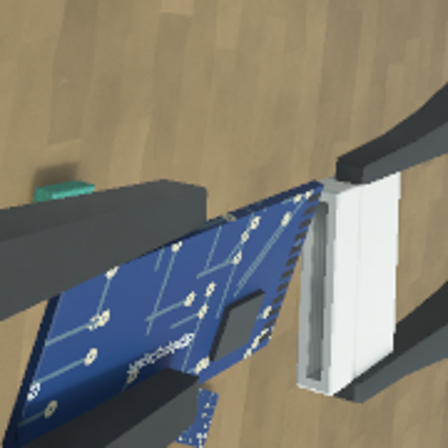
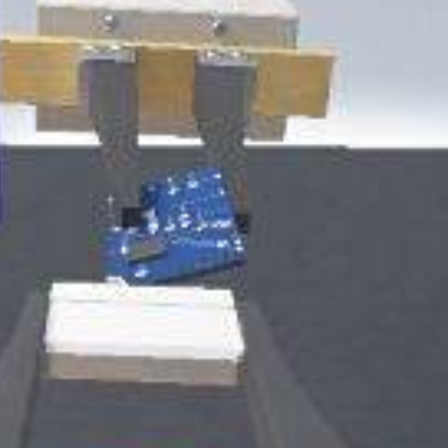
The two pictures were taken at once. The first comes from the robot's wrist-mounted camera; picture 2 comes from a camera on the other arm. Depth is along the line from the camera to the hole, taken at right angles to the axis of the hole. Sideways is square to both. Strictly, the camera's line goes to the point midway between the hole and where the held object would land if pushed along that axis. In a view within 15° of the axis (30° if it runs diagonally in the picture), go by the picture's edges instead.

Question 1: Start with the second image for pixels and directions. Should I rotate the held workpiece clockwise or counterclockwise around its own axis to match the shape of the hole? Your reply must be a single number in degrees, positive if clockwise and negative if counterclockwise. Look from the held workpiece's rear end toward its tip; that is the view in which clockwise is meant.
-18
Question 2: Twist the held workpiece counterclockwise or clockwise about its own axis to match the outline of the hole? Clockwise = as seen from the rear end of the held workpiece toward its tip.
counterclockwise
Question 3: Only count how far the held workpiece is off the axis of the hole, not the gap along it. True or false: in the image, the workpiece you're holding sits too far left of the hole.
False
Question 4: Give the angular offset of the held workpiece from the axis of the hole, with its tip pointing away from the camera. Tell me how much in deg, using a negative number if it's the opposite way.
0
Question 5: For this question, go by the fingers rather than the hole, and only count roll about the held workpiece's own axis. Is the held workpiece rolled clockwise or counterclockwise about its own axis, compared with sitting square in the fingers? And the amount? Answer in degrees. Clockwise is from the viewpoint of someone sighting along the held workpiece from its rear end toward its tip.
clockwise, 18°
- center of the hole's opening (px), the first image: (317, 290)
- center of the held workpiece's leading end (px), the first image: (291, 262)
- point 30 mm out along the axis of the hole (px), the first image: (211, 348)
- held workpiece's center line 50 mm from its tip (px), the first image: (72, 370)
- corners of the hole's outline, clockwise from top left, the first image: (313, 199), (328, 202), (321, 381), (305, 377)
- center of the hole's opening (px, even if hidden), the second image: (141, 302)
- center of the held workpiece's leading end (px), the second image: (176, 279)
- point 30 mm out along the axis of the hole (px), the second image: (139, 241)
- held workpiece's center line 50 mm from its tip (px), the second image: (166, 194)
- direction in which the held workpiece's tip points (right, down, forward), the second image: [0.00, 0.39, -0.92]
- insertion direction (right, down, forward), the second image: [0.00, 0.39, -0.92]
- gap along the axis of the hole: 10 mm
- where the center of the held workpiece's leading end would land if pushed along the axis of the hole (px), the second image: (179, 300)
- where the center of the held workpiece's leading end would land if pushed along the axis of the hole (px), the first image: (322, 247)
